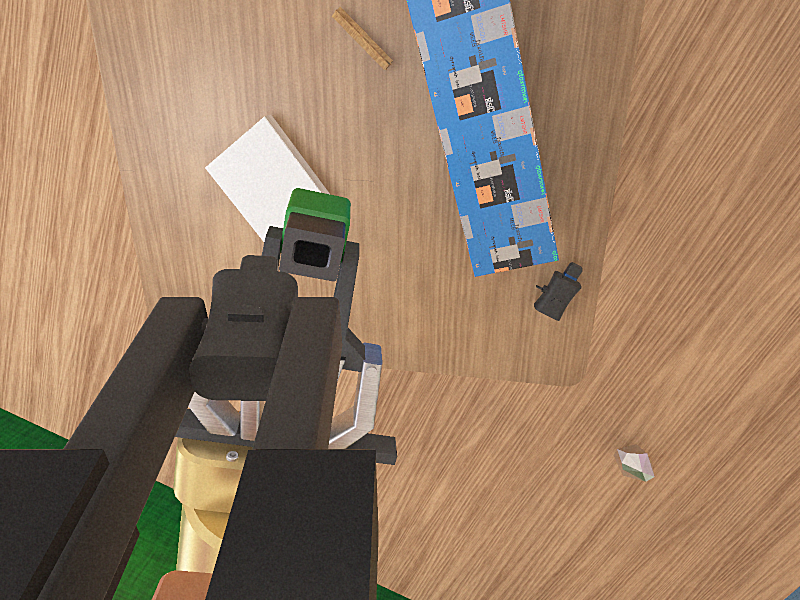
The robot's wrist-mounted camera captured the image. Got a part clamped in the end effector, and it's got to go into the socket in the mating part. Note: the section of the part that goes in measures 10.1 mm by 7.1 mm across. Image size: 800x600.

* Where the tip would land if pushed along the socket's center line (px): [272, 230]
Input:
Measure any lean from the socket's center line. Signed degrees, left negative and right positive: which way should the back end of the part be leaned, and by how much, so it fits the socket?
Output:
-5°
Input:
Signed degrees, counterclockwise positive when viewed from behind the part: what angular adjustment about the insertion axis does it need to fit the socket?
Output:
-7
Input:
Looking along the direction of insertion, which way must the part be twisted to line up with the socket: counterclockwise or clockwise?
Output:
clockwise
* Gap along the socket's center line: 24.5 mm
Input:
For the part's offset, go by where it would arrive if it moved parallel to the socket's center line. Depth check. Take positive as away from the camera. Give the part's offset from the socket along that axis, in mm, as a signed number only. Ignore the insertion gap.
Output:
-5.1
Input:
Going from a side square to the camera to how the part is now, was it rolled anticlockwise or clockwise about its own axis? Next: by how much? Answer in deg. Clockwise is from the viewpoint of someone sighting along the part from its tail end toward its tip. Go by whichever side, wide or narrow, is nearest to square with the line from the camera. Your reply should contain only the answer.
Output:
Anticlockwise, 9°
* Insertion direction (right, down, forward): [-0.06, -0.50, 0.86]
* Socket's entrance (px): [311, 255]
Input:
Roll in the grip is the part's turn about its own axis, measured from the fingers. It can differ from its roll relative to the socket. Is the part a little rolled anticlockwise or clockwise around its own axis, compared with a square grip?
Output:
Clockwise
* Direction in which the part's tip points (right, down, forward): [-0.08, -0.67, 0.74]
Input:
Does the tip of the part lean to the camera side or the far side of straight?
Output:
It leans to the camera side, by 11°.
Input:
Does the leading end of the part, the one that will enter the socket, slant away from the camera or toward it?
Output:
toward
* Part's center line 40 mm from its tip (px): [242, 368]
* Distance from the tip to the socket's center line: 15.1 mm
